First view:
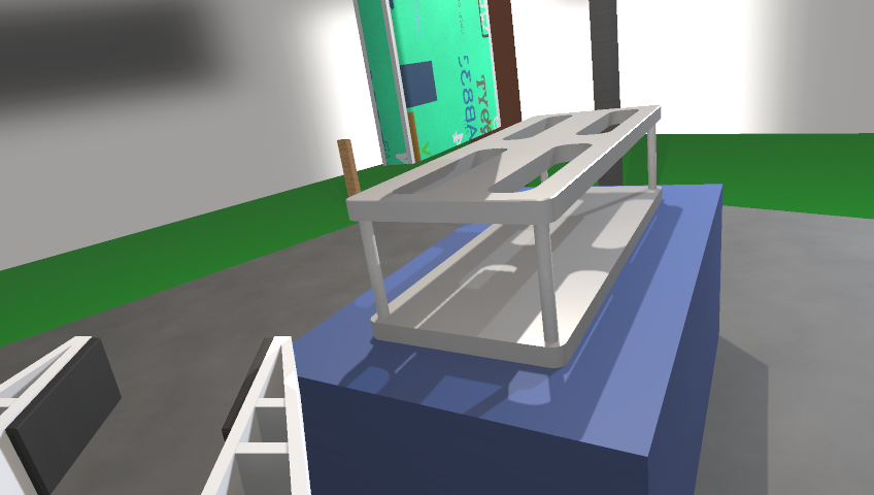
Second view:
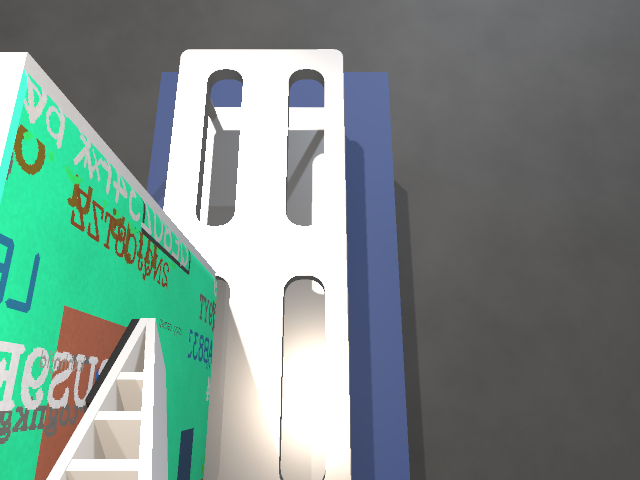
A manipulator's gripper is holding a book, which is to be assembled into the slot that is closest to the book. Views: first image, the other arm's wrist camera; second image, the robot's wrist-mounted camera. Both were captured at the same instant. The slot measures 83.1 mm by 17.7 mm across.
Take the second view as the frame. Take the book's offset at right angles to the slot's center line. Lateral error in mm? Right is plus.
-2.1 mm

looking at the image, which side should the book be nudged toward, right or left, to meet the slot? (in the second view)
right

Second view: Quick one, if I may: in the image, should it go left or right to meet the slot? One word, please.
right
